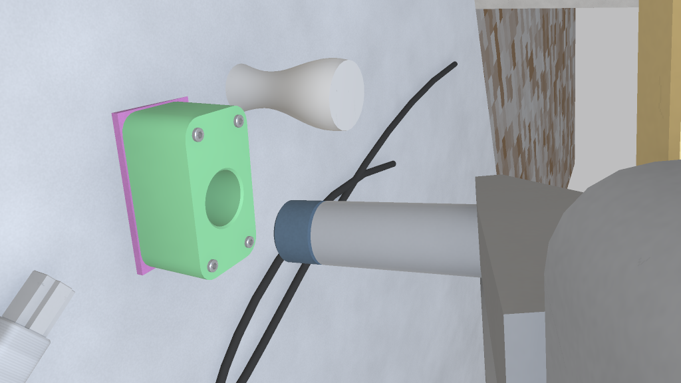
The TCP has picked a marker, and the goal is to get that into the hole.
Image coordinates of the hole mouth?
(225, 198)

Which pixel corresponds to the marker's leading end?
(289, 230)

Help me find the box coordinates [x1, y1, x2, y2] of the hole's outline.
[206, 170, 242, 226]

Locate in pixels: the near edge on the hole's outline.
(207, 195)

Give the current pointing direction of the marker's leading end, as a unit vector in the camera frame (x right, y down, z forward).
[-0.89, -0.02, 0.45]

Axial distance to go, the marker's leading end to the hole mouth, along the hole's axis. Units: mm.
35.5 mm

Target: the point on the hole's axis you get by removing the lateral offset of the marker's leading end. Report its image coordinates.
(315, 212)

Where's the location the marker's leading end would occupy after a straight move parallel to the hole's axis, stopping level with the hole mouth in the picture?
(194, 214)

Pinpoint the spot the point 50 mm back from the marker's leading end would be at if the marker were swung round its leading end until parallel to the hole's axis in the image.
(455, 260)

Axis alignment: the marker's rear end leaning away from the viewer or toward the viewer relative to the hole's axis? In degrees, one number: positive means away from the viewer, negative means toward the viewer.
-2

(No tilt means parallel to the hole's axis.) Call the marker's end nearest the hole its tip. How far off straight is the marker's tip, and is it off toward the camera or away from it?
2°, away from the camera

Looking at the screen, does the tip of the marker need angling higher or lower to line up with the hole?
Higher

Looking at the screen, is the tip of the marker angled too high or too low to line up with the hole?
Too low

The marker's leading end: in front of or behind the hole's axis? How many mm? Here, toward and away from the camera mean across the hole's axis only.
in front, 14.9 mm

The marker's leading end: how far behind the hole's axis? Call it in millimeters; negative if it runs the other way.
-14.9

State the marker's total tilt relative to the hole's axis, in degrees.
6°
